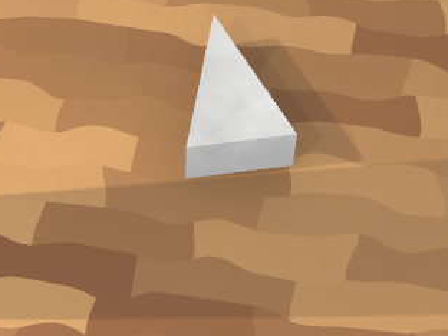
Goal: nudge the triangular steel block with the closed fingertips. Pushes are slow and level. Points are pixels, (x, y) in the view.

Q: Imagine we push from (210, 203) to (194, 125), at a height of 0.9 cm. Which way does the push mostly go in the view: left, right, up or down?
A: up

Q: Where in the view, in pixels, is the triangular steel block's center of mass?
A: (230, 112)

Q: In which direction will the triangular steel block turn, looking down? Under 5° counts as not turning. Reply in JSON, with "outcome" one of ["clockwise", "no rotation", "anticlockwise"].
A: {"outcome": "clockwise"}
